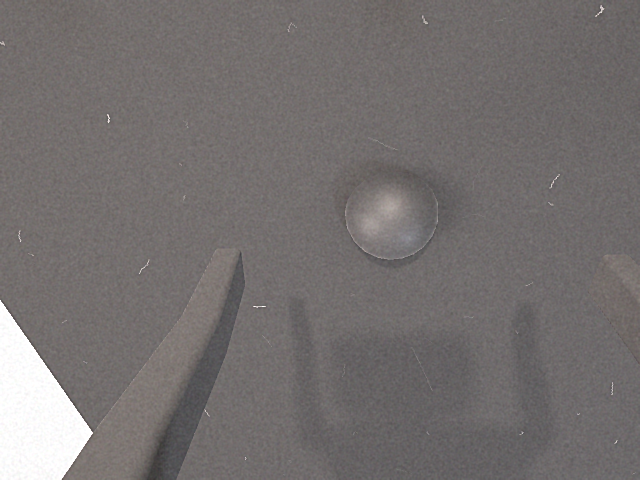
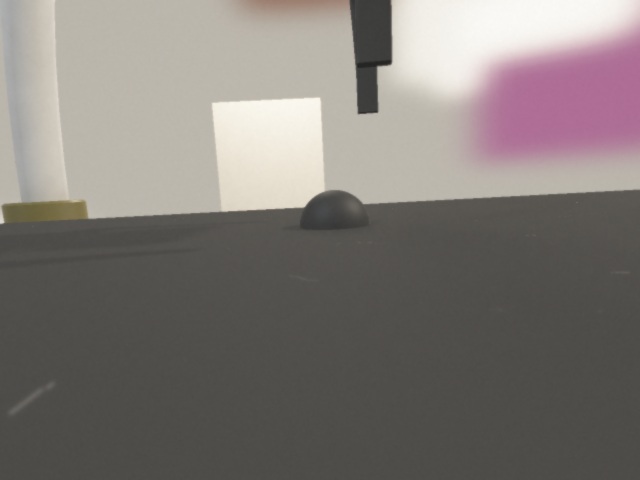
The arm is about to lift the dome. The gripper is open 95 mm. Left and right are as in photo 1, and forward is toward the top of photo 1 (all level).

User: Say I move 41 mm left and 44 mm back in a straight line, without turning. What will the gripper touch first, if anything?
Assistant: Nothing
